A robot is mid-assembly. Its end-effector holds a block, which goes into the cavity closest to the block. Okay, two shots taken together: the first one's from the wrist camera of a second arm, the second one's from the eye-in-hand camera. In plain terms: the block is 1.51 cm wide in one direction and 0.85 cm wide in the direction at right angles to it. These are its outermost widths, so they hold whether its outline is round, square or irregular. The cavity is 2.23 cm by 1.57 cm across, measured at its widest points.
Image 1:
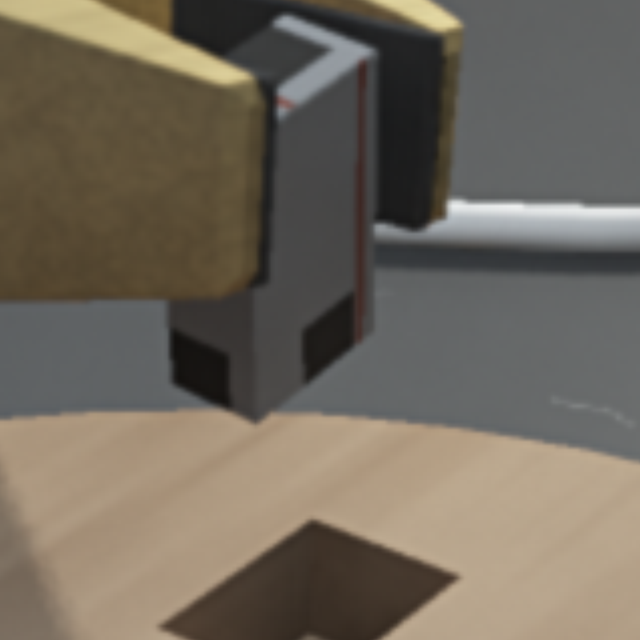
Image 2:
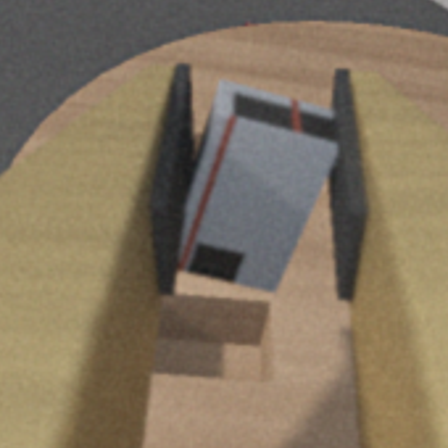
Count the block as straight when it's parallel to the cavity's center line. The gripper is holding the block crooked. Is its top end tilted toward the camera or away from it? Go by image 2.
away

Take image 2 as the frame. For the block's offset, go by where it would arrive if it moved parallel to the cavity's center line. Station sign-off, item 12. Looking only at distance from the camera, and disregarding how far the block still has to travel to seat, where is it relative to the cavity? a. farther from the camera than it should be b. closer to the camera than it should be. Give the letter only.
b

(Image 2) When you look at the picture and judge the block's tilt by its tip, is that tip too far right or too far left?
The tip is too far left.

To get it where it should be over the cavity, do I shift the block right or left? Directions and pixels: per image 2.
left

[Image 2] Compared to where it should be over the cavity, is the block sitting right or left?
right
